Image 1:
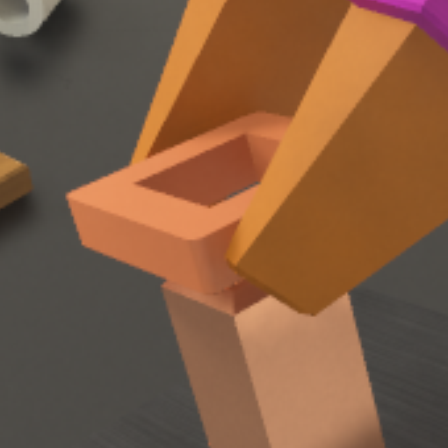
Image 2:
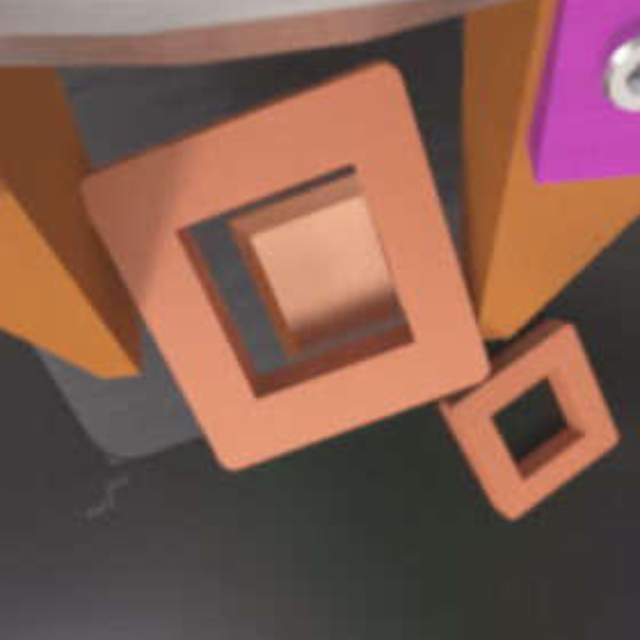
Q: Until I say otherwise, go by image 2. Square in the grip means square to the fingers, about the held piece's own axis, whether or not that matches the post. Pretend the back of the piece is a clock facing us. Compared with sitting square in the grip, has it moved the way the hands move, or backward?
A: It has moved backward, 14°.
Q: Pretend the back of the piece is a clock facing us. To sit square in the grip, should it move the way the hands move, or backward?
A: It should move the way the hands move, 14°.
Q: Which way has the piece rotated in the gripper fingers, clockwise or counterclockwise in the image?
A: Counterclockwise
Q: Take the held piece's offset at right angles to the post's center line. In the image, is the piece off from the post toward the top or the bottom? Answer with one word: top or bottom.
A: top
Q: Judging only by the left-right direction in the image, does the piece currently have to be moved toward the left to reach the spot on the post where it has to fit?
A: No
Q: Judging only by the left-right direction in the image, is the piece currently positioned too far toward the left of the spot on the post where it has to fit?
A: Yes
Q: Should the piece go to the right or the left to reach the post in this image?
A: The right
